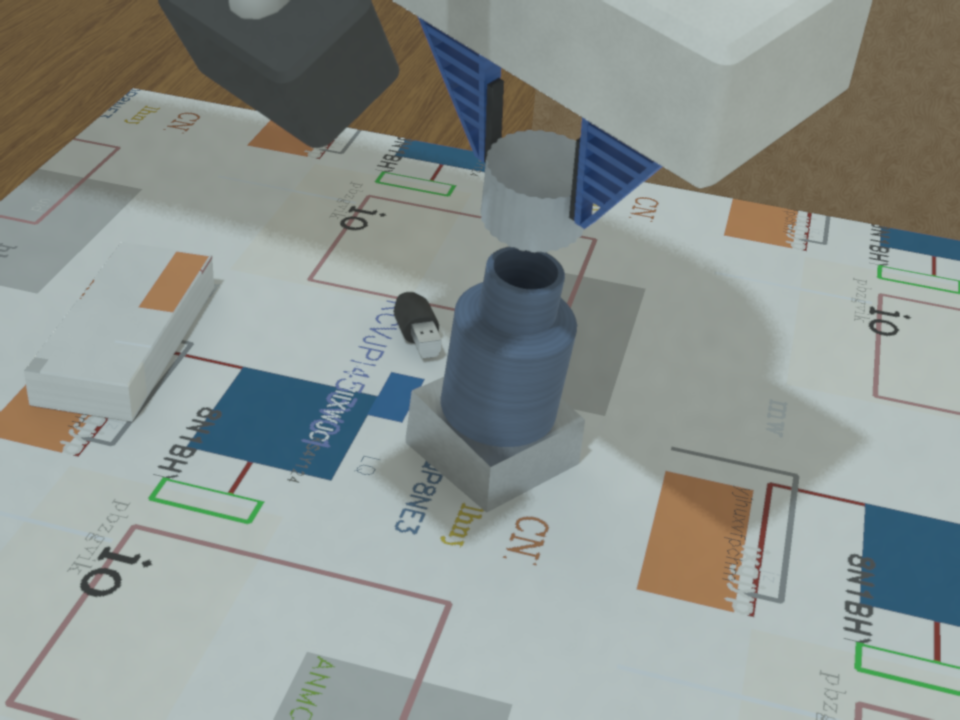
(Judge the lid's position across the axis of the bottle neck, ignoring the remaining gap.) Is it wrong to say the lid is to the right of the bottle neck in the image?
Yes
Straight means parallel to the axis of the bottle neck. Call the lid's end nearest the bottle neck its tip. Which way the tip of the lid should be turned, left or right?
It should be turned to the left.
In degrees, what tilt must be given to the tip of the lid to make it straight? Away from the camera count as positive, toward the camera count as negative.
-5°
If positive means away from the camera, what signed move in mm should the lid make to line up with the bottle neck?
-0.9 mm
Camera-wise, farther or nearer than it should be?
Farther
